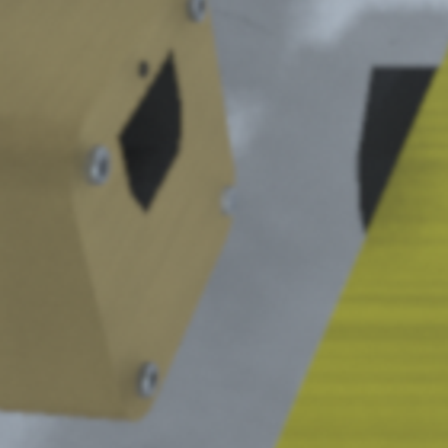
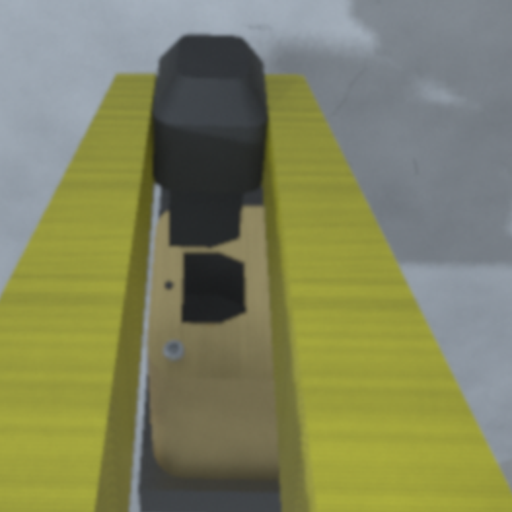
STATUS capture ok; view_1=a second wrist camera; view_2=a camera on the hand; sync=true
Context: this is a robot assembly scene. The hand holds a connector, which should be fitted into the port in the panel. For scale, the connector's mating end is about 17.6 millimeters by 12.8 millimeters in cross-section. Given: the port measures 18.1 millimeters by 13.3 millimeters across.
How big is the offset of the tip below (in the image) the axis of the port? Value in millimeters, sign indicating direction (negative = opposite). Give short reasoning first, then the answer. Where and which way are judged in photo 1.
Tip at (366, 155), port at (155, 136)
Gap along the axis ≈ 26.2 mm
Pushed straight in, it lands at (140, 143)
Its miss has a component of 7.8 px toward the bottom of the picture
Scale that way ≈ 8.7 px/mm
Offset = 7.8 / 8.7 = 0.9 mm
=> 0.9
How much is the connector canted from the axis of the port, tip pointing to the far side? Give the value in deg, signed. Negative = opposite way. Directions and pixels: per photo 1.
-6
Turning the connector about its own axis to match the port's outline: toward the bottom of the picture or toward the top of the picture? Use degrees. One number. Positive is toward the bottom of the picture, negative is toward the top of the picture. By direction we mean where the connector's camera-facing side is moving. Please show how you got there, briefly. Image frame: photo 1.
Across its tip, its midline runs from (364, 109) to (368, 200)
Matched to the port, that would run from (364, 109) to (368, 200)
So it's rolled about 0°
=> 0
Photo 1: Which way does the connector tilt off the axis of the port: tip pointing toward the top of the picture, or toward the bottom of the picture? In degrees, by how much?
down, 2°
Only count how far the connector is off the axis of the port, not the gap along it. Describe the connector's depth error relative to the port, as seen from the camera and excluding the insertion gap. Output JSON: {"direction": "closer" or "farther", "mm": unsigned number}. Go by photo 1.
{"direction": "closer", "mm": 4.4}
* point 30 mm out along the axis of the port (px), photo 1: (407, 149)
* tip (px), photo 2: (204, 215)
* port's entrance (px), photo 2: (213, 286)
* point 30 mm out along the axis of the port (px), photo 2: (215, 185)
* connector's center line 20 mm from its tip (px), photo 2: (209, 128)
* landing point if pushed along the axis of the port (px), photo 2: (204, 302)
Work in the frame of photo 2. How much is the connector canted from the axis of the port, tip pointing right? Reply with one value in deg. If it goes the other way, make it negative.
-2
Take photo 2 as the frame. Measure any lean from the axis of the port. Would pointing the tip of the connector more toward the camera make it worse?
Yes
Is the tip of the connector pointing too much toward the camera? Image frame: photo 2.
Yes
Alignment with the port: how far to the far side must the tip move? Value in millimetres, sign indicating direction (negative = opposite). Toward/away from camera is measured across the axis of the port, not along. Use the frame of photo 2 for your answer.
4.0
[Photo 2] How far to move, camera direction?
4.0 mm away from the camera.
